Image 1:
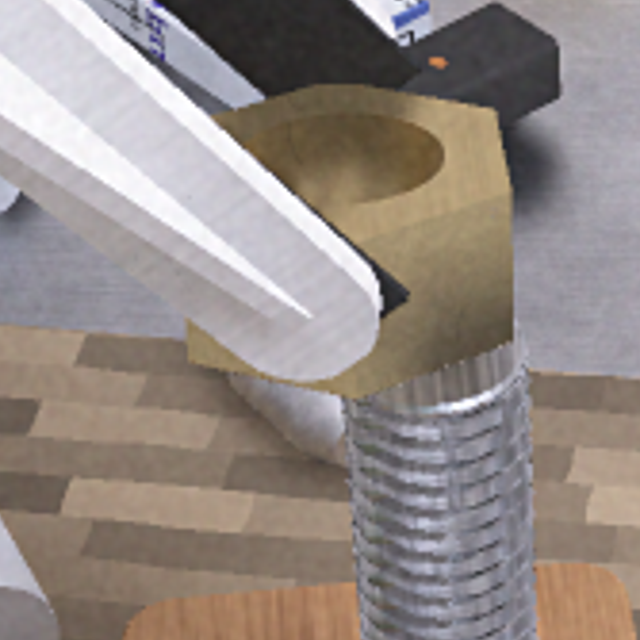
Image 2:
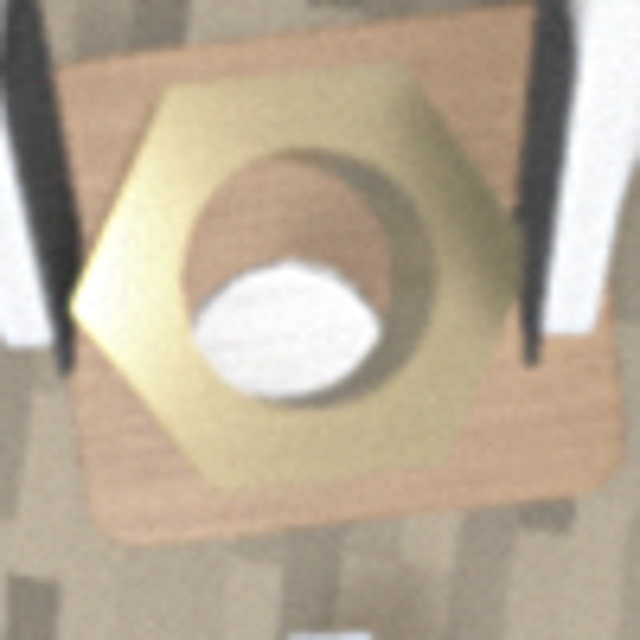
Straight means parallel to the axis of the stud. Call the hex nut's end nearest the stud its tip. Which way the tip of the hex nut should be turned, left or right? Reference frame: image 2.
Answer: It should be turned to the right.
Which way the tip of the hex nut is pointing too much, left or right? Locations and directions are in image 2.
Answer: It points too much to the left.
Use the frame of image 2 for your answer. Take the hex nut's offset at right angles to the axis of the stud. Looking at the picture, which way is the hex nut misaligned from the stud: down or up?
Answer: Up
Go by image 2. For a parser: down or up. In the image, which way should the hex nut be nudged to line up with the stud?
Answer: down
